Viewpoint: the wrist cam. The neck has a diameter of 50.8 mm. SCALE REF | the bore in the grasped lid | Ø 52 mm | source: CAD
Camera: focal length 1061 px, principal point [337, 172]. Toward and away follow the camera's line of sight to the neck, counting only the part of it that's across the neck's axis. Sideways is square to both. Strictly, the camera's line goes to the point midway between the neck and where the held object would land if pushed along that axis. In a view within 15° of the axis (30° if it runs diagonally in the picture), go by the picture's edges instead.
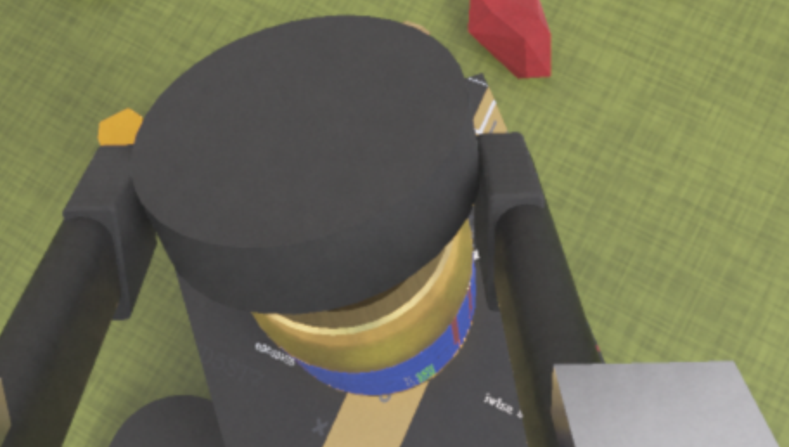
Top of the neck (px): [335, 214]
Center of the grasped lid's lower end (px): [318, 187]
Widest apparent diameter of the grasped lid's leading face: 328 px
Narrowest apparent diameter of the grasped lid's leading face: 219 px
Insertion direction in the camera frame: [0.13, 0.32, 0.94]
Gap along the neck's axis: 41.6 mm
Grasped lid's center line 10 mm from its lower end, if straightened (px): [309, 168]
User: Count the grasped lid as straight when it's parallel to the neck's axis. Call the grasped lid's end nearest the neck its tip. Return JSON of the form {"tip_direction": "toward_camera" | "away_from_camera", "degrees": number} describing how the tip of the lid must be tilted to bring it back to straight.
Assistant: {"tip_direction": "away_from_camera", "degrees": 28}
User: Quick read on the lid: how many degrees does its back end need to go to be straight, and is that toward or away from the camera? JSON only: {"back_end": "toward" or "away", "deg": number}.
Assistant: {"back_end": "toward", "deg": 28}
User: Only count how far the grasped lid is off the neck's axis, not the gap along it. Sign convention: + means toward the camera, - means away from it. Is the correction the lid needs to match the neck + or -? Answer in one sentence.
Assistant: The correction is -.
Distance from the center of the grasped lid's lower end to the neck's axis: 7.8 mm
